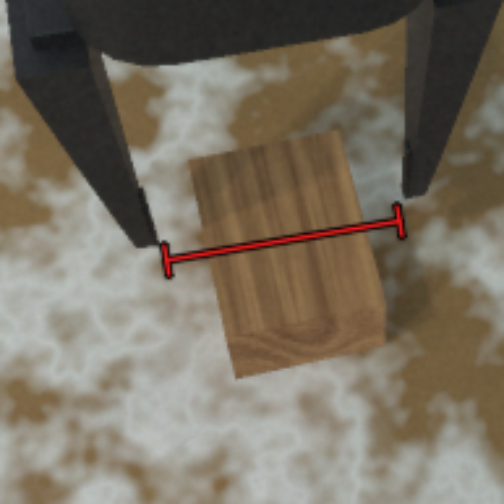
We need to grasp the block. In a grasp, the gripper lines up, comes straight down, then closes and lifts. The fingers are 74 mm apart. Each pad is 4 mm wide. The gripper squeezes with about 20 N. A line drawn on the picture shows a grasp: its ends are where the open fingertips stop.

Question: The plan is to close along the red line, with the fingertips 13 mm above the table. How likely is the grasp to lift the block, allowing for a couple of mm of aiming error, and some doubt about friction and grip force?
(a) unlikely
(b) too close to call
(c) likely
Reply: c
